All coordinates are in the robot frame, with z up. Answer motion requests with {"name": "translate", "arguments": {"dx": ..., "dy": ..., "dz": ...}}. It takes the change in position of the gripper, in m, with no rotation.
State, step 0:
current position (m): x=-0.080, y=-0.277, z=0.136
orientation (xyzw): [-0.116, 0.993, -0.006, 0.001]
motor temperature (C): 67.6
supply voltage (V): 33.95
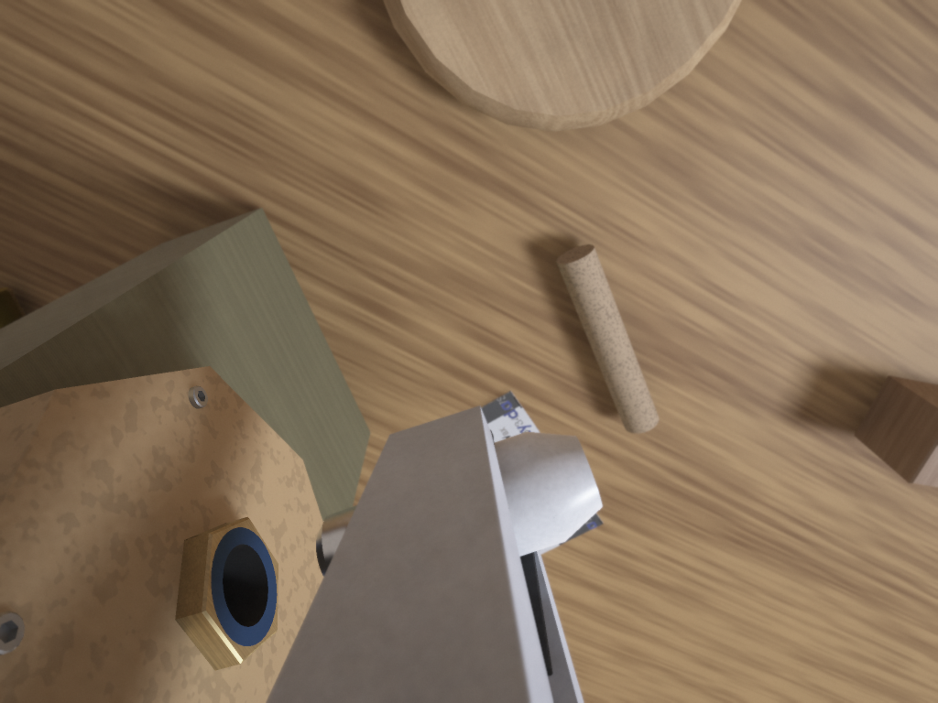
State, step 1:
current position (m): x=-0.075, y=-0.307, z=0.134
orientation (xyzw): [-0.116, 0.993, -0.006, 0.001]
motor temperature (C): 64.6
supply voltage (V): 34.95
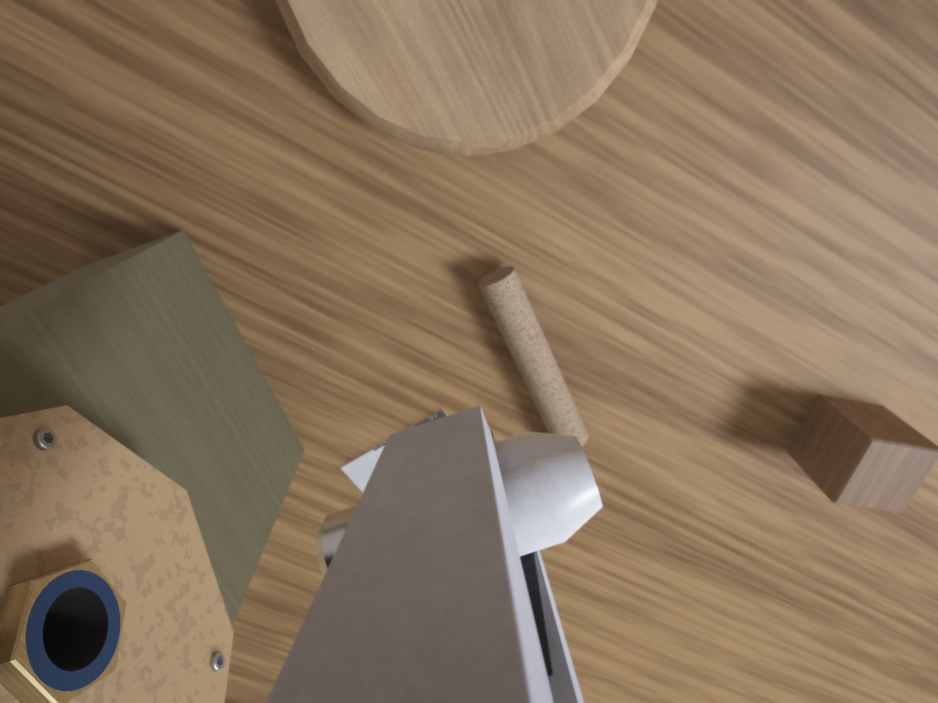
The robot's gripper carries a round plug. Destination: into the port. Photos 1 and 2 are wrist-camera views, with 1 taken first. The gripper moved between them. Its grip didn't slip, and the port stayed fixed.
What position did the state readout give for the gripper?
x=-0.075, y=-0.307, z=0.134
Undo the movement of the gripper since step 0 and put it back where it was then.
{"name": "translate", "arguments": {"dx": -0.005, "dy": 0.030, "dz": 0.002}}
